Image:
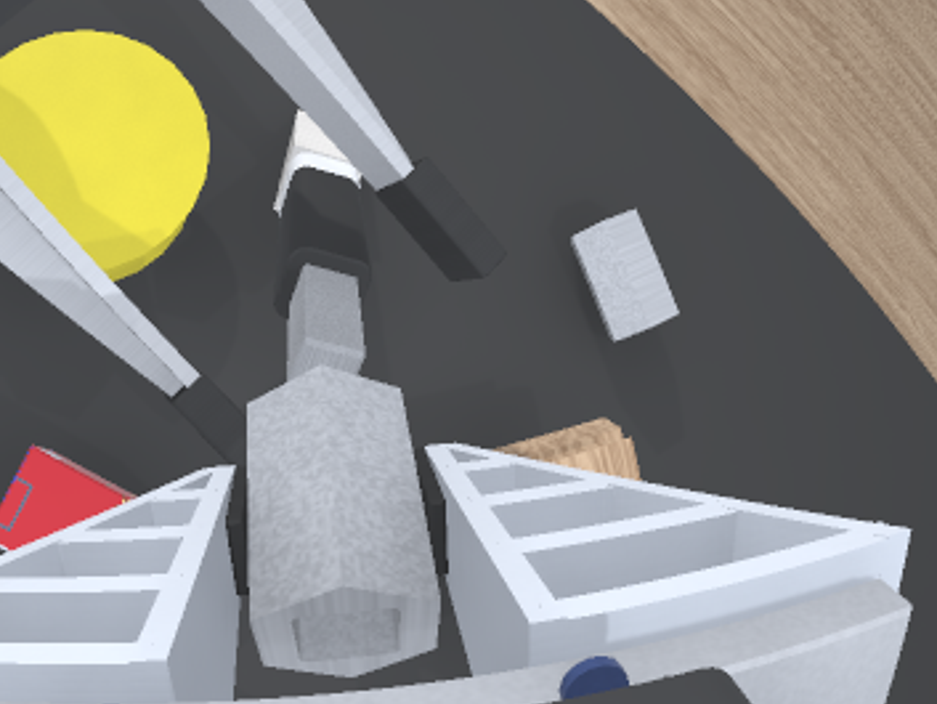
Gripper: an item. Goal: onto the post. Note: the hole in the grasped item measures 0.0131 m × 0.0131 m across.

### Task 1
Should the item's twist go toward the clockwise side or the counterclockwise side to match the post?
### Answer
clockwise
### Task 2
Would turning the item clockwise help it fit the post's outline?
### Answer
Yes.
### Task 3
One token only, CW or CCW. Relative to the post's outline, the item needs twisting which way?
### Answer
CW
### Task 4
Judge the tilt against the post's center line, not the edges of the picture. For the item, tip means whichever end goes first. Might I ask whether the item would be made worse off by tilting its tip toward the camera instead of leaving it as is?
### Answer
Yes
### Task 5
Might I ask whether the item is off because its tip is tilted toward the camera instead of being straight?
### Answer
Yes
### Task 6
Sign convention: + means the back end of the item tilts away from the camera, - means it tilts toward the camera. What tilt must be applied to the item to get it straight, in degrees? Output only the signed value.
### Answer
-8
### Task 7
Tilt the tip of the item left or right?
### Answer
Right
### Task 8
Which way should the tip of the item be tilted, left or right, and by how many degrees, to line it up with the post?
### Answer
Right, 3 degrees
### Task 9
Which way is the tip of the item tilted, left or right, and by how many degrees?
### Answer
Left, 3 degrees
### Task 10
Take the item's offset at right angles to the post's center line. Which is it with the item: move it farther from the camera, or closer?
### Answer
Move it farther from the camera, 13.4 mm.
